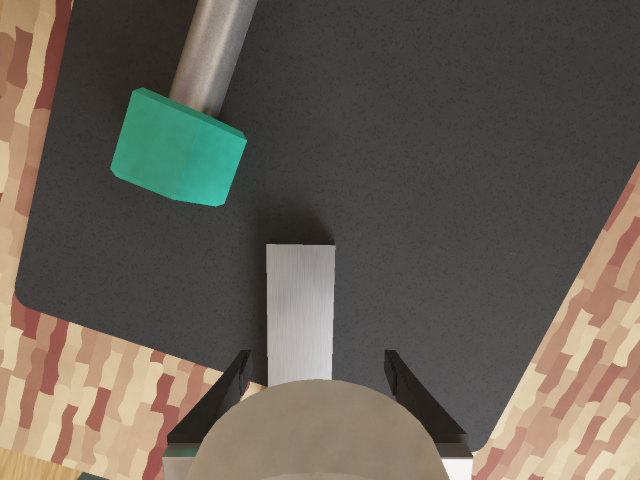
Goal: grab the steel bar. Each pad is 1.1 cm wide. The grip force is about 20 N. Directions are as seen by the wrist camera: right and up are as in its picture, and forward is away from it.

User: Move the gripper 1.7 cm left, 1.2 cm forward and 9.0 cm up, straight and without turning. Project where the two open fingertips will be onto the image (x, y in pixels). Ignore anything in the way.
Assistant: [226, 183] and [348, 184]

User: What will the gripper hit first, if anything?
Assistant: The dumbbell

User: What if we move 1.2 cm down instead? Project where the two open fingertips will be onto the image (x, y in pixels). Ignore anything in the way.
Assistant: [252, 382] and [384, 382]

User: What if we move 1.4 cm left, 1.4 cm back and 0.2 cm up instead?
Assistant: [214, 365] and [358, 365]
